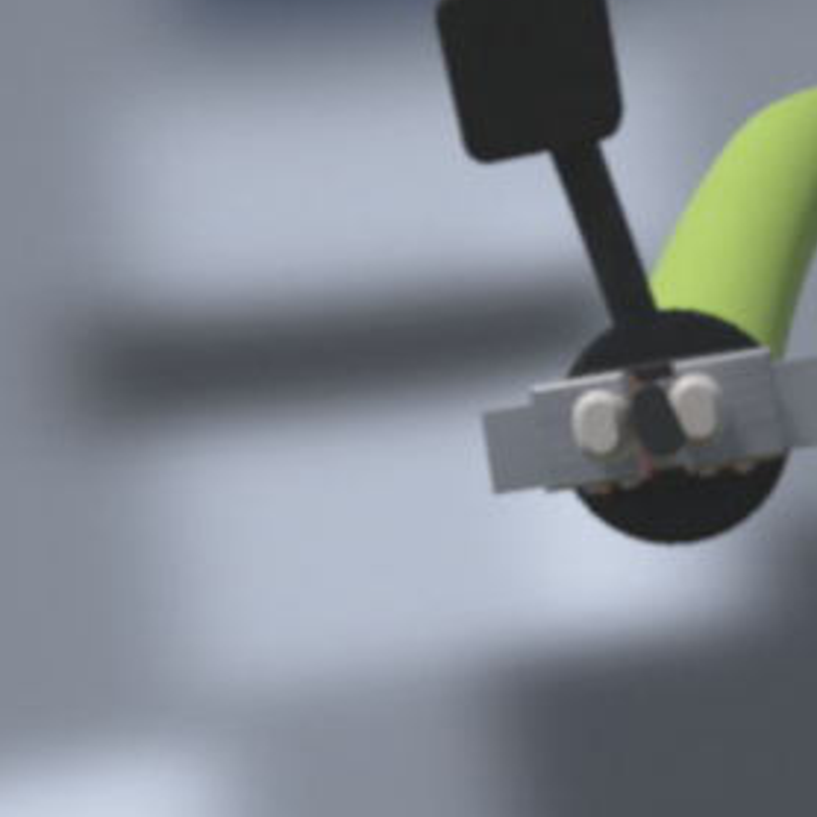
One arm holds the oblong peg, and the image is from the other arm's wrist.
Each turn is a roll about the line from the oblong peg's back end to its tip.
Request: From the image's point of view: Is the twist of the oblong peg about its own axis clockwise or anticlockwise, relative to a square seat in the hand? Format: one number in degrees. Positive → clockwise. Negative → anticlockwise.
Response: -16.3
